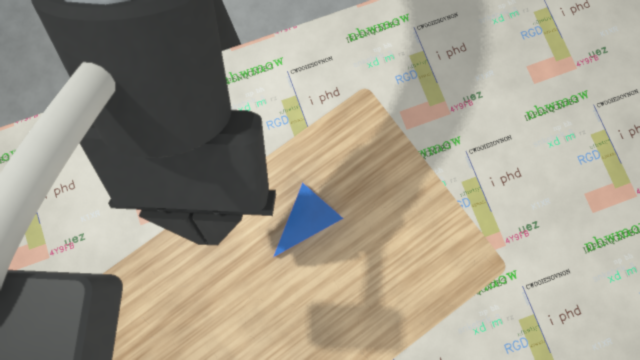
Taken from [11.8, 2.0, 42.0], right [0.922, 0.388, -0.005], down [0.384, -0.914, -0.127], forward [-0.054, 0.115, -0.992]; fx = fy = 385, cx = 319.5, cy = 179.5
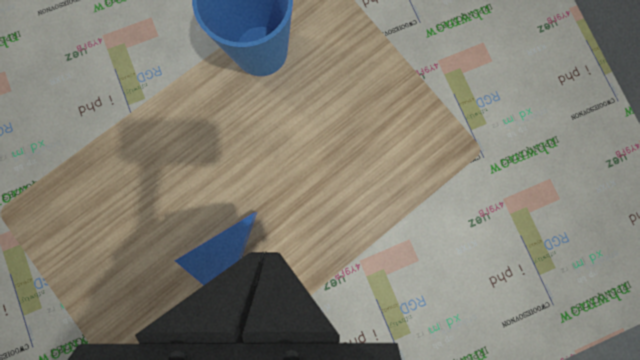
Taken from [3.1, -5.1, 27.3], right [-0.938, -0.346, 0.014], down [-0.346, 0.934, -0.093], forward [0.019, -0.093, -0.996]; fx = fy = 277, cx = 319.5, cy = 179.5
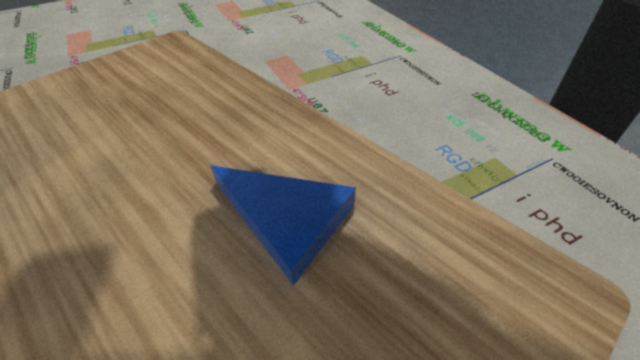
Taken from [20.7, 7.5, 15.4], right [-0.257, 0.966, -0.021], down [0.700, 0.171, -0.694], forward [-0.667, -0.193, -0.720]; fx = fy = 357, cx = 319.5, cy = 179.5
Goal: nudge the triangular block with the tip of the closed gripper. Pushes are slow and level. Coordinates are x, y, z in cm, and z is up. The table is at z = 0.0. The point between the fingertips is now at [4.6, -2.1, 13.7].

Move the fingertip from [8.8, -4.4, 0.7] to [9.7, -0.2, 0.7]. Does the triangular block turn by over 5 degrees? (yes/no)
yes
